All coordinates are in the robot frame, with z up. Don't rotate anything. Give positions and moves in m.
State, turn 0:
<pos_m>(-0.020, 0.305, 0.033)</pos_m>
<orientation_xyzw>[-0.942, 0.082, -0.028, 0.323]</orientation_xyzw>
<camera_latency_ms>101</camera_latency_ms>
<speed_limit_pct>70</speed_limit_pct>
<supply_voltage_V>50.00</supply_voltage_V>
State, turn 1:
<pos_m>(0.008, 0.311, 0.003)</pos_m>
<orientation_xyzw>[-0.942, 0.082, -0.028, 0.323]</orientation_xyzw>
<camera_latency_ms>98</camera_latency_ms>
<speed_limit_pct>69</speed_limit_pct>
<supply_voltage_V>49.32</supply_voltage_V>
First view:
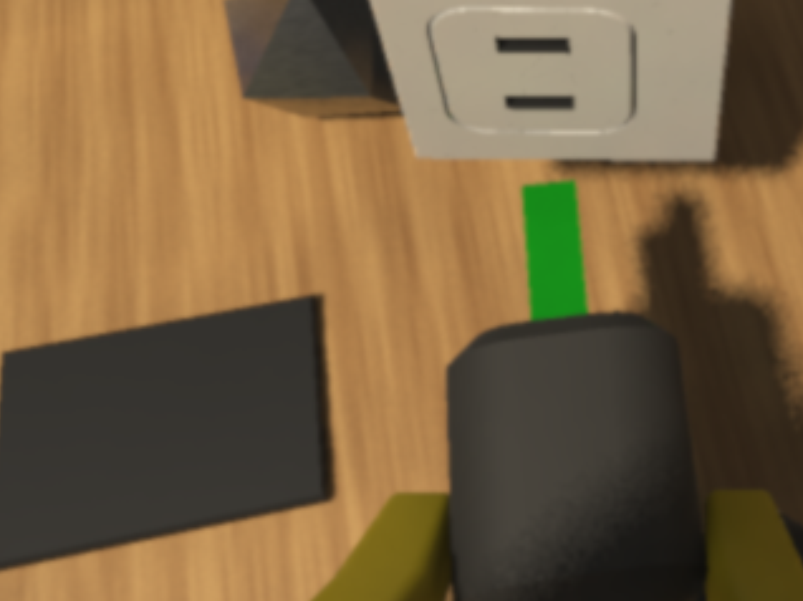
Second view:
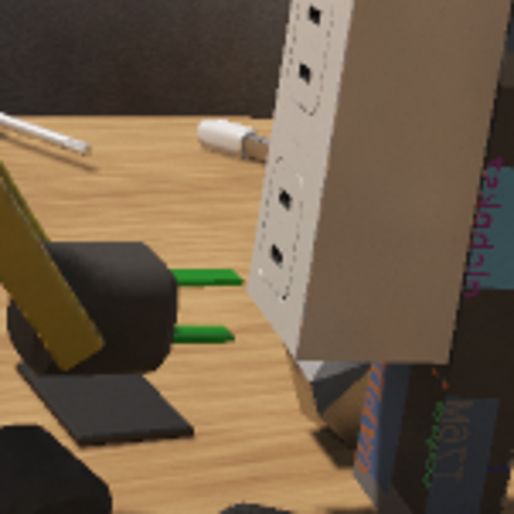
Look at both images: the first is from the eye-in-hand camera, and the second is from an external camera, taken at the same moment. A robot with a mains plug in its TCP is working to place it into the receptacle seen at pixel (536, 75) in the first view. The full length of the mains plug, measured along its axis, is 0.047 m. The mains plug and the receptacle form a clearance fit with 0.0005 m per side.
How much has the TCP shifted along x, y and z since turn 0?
(0.028, 0.006, -0.030)
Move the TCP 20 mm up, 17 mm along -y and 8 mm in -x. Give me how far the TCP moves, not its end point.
(-0.008, -0.017, 0.020)
